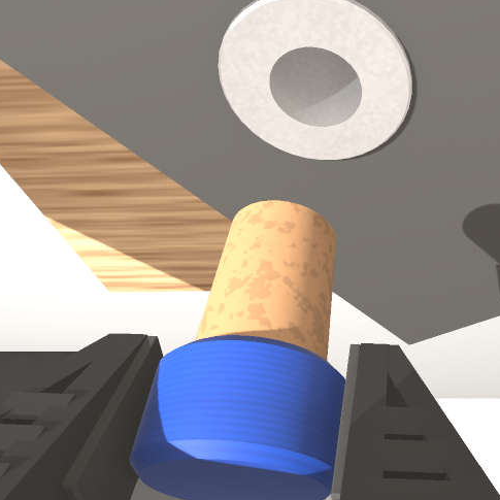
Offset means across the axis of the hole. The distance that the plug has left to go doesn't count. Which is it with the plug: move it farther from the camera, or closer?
Move it farther from the camera, 1.5 mm.

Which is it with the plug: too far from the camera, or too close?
Too close to the camera, 1.5 mm.
